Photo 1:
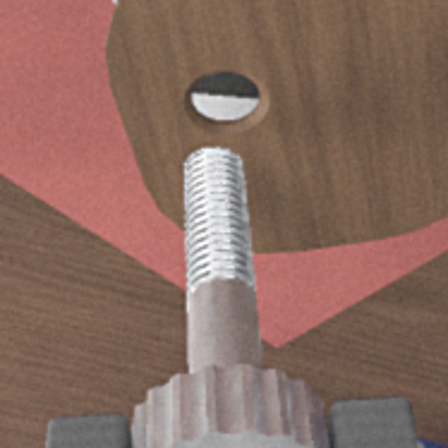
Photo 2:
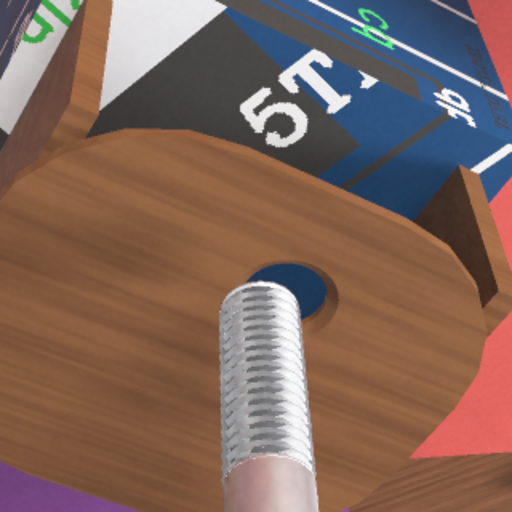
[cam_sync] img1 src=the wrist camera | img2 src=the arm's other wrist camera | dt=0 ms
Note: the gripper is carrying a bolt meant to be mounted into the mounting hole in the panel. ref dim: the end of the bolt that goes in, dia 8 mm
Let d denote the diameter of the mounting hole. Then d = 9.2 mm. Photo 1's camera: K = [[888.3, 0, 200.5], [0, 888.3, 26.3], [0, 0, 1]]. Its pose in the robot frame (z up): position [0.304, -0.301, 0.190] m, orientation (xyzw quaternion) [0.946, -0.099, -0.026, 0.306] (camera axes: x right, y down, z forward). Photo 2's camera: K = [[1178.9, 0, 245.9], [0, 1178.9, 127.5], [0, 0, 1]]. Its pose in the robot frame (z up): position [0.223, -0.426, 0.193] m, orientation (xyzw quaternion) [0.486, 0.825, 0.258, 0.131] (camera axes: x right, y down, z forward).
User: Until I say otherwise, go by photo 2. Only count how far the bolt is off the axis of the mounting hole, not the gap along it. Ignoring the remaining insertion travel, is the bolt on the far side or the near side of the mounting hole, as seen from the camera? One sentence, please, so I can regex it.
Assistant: It is on the near side.
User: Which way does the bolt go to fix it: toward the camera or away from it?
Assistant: Away from the camera, 5.2 mm.
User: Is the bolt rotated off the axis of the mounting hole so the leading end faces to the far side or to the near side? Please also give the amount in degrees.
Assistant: near side, 1 degree
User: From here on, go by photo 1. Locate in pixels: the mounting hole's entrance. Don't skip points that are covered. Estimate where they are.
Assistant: [226, 102]
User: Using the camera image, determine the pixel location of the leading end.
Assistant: [213, 167]
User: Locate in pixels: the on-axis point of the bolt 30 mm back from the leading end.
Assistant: [226, 372]
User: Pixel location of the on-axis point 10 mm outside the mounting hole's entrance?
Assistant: [229, 155]
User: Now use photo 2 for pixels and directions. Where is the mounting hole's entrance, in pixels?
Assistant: [284, 301]
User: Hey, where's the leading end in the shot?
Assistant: [259, 308]
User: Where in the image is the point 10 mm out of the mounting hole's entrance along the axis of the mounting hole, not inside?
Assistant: [290, 370]
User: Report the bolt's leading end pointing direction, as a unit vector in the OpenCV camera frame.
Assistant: [-0.03, -0.57, 0.82]
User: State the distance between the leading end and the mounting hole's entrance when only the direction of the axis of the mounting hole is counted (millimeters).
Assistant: 6.5 mm
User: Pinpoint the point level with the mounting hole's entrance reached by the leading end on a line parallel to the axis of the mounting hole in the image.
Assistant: [256, 265]
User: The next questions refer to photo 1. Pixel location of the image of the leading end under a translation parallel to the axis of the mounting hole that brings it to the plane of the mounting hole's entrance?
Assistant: [212, 133]
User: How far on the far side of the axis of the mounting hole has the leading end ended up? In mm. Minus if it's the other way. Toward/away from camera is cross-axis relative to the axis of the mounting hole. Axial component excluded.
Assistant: 5.5
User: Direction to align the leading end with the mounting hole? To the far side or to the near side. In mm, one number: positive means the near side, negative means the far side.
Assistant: 5.5
